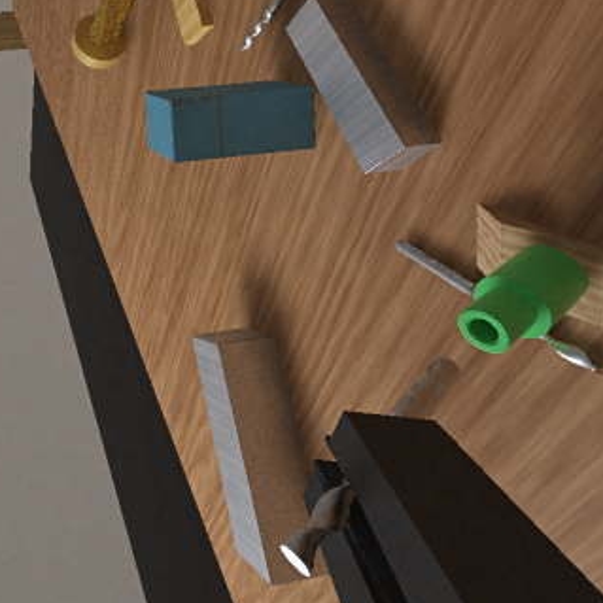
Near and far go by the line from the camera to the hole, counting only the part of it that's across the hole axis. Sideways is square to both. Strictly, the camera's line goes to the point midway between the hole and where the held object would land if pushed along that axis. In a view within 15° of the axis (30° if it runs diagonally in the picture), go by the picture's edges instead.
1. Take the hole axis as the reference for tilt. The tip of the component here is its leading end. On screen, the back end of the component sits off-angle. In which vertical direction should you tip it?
Up

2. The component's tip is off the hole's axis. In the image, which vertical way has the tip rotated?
Up
